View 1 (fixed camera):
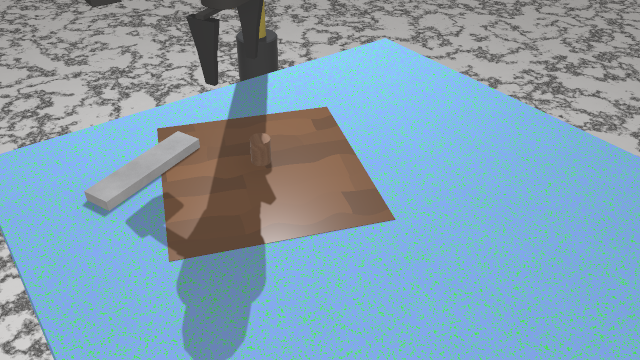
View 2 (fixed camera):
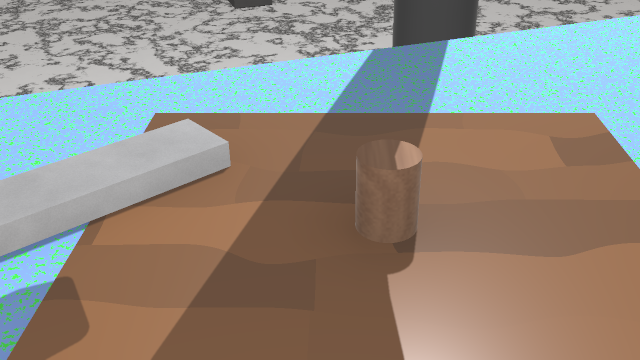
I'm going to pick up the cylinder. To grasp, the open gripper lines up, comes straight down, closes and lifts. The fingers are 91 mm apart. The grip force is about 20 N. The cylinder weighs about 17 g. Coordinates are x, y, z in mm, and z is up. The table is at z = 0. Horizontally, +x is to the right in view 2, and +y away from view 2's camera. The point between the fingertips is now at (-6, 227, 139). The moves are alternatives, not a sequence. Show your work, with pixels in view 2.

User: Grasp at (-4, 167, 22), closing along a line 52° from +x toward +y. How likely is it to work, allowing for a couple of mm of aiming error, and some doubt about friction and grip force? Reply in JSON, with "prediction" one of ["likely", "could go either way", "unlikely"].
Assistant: Open fingertips: (268, 271) and (392, 178)
Their height above the table: 22 mm
Way in: a finger hits the cylinder at (383, 143).
Answer: {"prediction": "unlikely"}

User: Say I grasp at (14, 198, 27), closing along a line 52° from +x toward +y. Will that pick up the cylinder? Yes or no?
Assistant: Open fingertips: (314, 218) and (422, 141)
Their height above the table: 27 mm
Way in: clear.
The fingers overlap it by 13 mm from their tips.
Width at the pads: 29 mm
Once gripped, the pads press on it head-on.
Weight: about 17 g
Center of mass: (387, 190), 7 mm horizontally from the middle of where it's gripped
The pads can hold that.
Answer: Yes
